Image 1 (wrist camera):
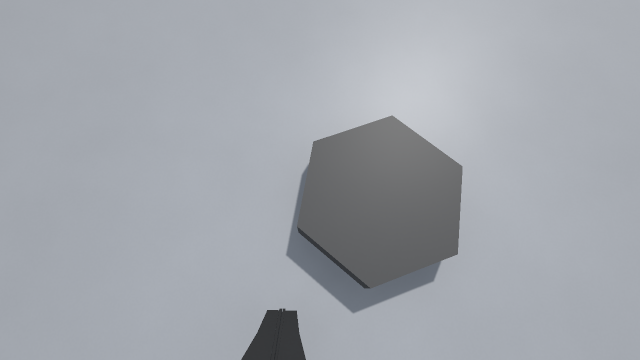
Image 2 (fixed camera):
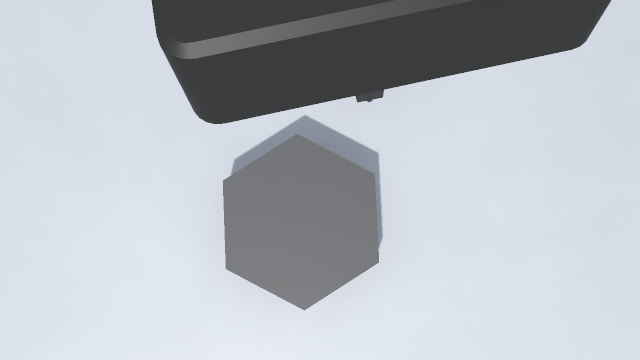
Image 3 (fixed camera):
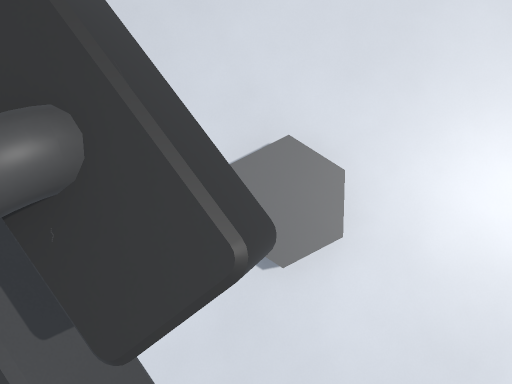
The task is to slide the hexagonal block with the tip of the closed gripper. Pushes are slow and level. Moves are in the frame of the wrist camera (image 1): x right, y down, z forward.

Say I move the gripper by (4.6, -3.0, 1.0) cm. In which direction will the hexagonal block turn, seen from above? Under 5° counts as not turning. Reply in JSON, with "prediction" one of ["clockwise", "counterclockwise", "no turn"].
{"prediction": "counterclockwise"}
